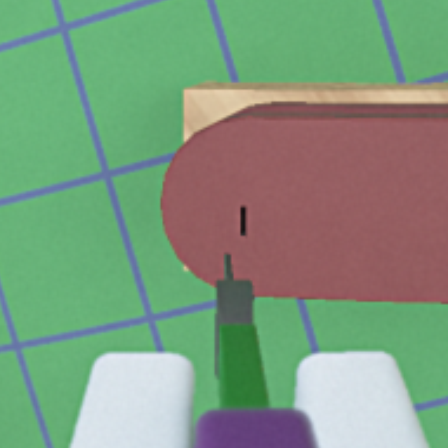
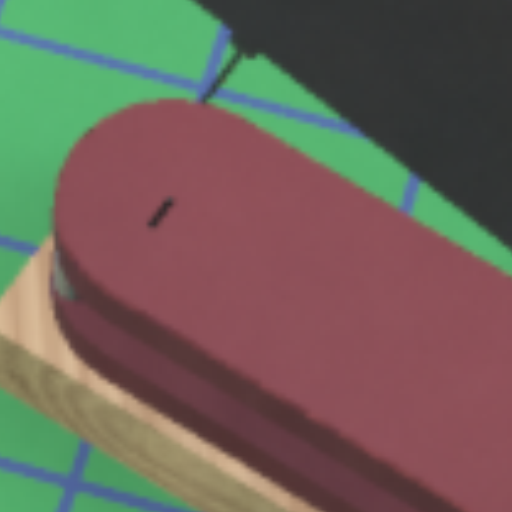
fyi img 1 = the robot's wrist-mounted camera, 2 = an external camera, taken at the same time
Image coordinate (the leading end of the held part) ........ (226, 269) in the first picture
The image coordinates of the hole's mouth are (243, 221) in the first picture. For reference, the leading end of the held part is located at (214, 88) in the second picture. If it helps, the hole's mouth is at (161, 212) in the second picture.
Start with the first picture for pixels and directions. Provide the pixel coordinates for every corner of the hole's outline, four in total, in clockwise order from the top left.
(240, 205), (246, 206), (246, 236), (240, 236)
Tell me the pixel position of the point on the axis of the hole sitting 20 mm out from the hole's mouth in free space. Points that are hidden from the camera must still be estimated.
(207, 254)
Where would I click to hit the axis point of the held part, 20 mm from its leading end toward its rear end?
(233, 323)
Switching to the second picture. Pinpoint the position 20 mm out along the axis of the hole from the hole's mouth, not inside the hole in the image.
(171, 111)
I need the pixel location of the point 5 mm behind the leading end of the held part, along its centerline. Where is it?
(228, 68)
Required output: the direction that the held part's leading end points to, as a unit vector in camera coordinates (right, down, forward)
[-0.26, 0.25, 0.93]
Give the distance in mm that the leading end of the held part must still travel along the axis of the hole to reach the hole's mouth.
28 mm
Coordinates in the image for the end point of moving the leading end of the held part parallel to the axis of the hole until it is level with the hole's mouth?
(197, 231)
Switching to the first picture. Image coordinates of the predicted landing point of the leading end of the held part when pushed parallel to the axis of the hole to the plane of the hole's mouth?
(273, 220)
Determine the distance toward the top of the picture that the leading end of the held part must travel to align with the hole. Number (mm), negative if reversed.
0
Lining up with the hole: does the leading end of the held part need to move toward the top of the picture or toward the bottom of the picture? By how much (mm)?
0 mm
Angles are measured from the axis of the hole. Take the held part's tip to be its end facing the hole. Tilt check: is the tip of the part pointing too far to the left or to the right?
left
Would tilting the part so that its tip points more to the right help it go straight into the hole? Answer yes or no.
yes
